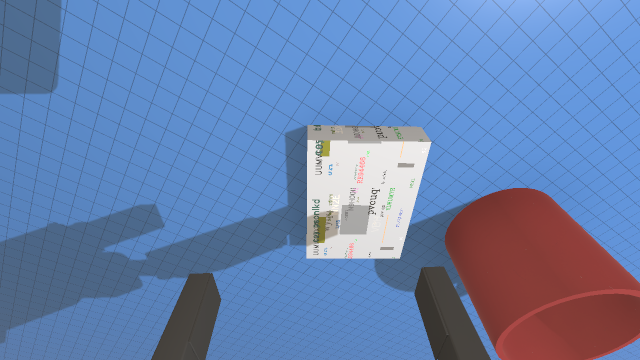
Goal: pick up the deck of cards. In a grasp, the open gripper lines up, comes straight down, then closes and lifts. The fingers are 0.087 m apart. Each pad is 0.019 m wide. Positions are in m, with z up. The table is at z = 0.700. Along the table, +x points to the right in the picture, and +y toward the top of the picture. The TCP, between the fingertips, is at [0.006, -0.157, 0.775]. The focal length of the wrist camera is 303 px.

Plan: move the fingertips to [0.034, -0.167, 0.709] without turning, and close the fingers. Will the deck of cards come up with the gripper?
Yes.
